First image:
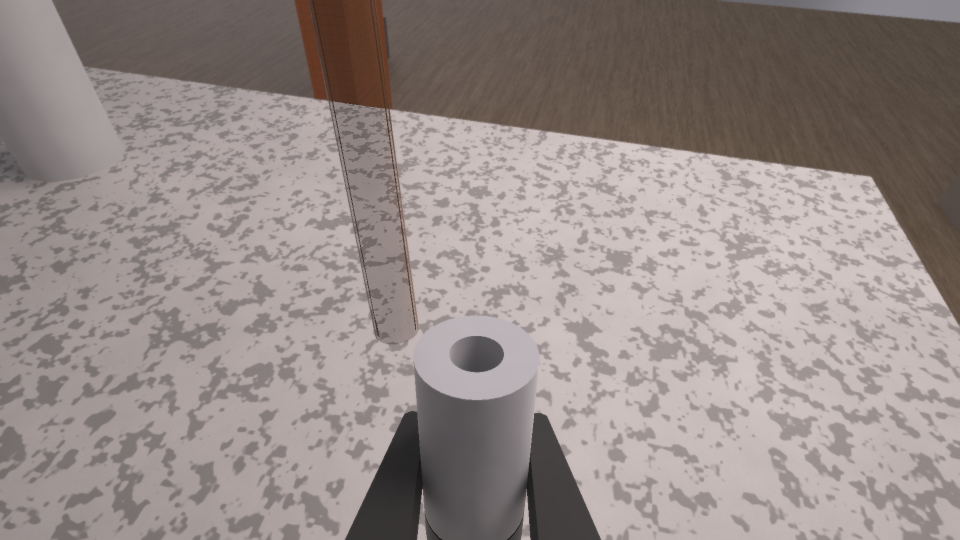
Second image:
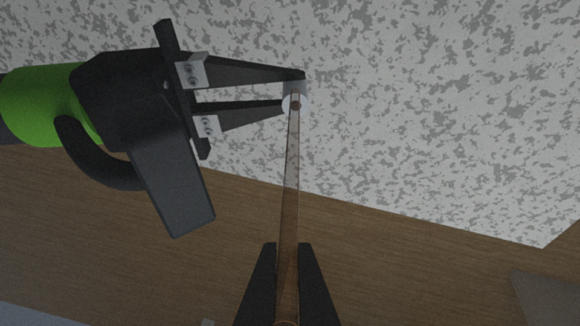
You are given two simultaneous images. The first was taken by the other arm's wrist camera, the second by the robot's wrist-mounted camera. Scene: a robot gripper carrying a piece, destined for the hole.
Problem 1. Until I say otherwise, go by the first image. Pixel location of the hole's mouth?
(476, 353)
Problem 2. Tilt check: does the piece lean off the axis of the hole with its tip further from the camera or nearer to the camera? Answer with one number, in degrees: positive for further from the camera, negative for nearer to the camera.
1.4
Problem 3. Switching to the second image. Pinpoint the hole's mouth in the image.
(295, 105)
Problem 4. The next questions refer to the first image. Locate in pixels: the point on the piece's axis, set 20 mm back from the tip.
(372, 182)
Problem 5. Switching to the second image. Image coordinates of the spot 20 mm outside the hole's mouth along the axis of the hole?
(296, 123)
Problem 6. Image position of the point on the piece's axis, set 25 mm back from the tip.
(294, 111)
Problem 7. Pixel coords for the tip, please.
(295, 92)
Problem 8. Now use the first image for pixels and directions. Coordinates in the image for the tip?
(396, 329)
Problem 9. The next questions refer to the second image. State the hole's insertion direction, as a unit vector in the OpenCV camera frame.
[0.00, -0.62, 0.78]
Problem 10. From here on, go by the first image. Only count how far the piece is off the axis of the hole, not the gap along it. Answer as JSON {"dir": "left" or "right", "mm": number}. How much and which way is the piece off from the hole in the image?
{"dir": "left", "mm": 10}
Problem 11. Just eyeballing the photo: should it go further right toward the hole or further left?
It should go further right.
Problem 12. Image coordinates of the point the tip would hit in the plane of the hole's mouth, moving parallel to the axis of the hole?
(398, 348)
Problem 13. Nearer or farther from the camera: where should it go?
nearer
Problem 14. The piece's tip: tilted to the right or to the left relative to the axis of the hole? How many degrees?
Right, 3.1 degrees
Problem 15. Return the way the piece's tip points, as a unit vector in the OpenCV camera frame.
[0.04, 0.83, 0.55]
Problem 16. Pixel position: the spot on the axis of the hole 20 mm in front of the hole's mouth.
(478, 211)
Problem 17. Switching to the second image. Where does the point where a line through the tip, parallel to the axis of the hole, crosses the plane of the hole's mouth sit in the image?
(295, 89)
